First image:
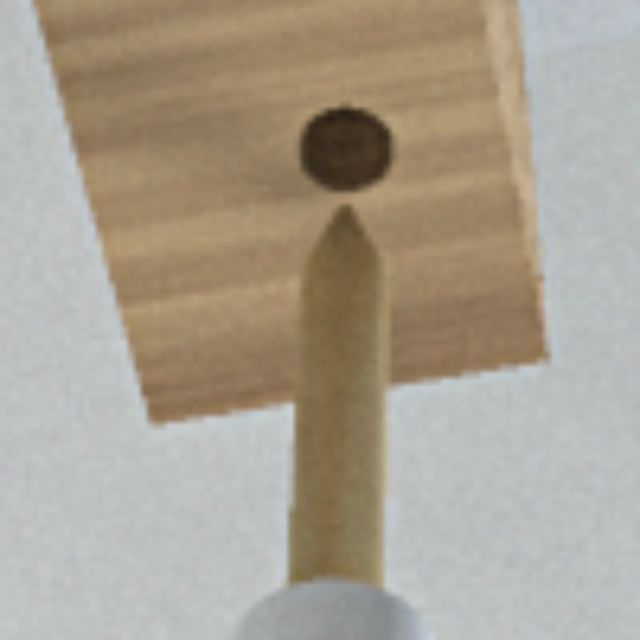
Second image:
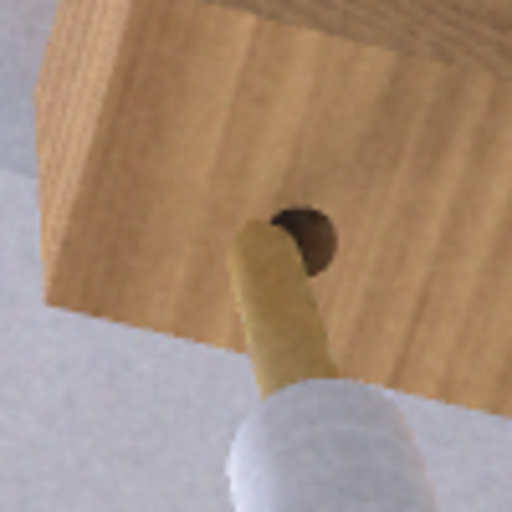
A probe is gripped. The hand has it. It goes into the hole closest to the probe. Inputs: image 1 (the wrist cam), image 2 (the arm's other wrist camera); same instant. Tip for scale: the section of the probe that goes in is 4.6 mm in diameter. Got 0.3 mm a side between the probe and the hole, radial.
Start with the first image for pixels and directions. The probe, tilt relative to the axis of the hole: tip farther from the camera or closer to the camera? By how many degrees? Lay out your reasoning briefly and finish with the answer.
Tip at (346, 208)
30 mm back along its center line: (336, 544)
If it were straight, that would be at (348, 538)
The difference has a component of 5.6 px farther from the camera
At about 17.13 px/mm, that's 5.6 / 17.13 = 0.3 mm
Its rear end leans asin(0.3 / 30) = 1° that way, so its tip points closer to the camera
=> 1° closer

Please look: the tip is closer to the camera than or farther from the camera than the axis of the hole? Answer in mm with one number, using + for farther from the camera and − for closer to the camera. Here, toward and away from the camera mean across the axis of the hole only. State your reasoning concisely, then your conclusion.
The first image: tip at (346, 208), hole at (346, 150)
The second image: tip at (252, 222), hole at (299, 243)
Let g be the gap along the axis, d the offset away from the first image's camera, and s the offset to the right in the first image
s ≈ 0.0 mm
In the first image it looks 3.1 mm out along the axis: 0.5 g + 0.87 d = 3.1
In the second image it looks -2.2 mm out along the axis: 0.37 g - 0.65 d + 0.66 s = -2.2
Solving: g = 0.2 mm, d = 3.5 mm
=> +3.5
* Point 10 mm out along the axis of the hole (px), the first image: (346, 249)
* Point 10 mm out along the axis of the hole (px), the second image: (317, 298)
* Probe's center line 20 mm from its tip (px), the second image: (284, 332)
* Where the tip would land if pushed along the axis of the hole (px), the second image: (252, 221)
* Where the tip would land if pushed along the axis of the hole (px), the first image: (346, 207)
